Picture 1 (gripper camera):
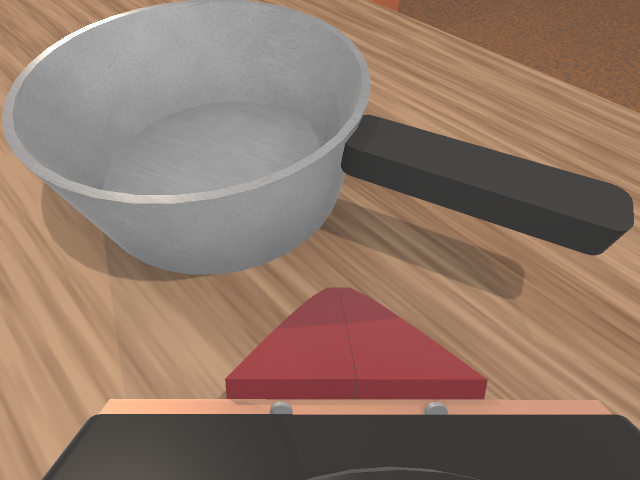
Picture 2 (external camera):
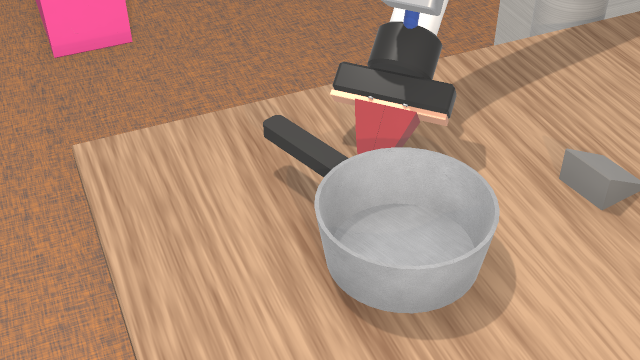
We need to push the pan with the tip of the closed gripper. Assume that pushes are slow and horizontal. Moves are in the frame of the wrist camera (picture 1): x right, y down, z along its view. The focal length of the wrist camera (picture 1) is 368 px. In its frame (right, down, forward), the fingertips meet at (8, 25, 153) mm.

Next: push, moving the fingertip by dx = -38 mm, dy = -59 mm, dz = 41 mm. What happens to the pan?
It slides, and turns counterclockwise by about 10° (seen from above).

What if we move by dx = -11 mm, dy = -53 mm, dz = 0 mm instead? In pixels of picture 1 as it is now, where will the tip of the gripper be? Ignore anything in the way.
(312, 171)

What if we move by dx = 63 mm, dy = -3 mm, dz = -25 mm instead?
(522, 303)
